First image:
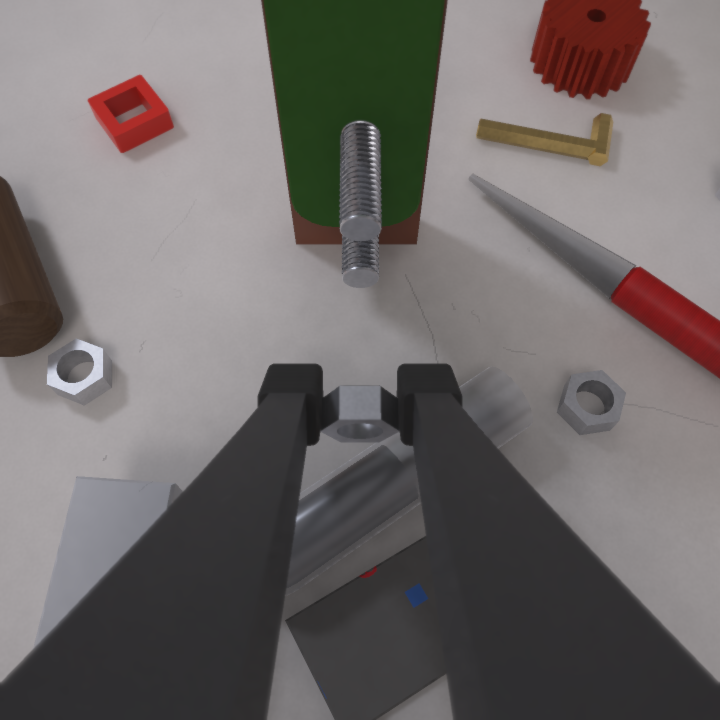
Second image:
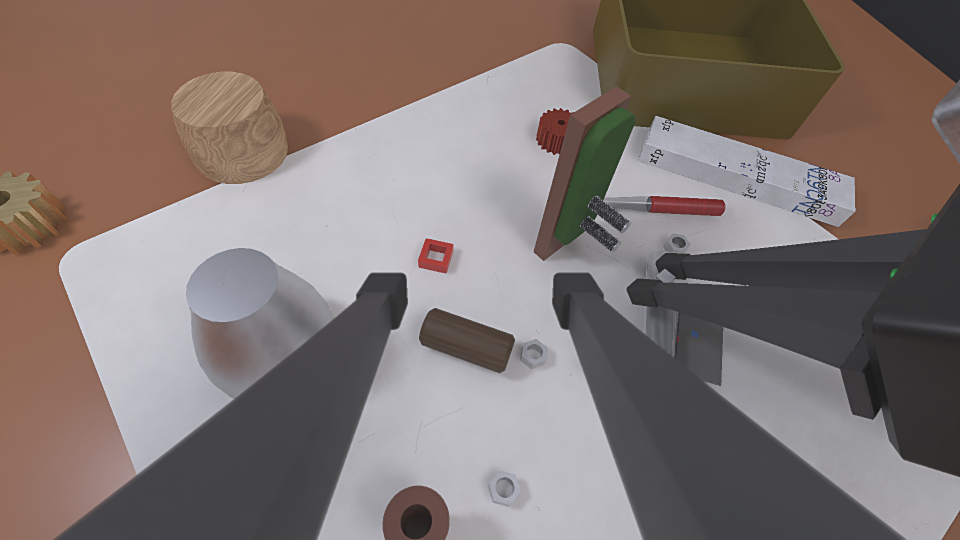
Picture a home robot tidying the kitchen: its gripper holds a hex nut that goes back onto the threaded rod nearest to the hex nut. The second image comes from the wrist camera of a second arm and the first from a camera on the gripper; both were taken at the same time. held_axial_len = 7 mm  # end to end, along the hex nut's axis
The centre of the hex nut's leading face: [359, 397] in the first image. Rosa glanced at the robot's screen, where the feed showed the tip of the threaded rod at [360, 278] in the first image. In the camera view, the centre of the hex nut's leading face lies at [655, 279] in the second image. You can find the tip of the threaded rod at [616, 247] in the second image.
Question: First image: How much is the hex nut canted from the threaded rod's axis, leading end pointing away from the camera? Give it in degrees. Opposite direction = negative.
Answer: 0
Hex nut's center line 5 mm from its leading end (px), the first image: [360, 422]
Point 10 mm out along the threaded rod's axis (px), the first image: [360, 321]
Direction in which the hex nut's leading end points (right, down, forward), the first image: [0.00, -0.90, 0.43]
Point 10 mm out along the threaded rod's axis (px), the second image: [631, 259]
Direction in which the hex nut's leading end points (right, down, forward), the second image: [-0.67, -0.64, 0.37]
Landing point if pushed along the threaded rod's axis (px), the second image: [616, 247]
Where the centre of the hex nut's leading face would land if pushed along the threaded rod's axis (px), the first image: [359, 278]
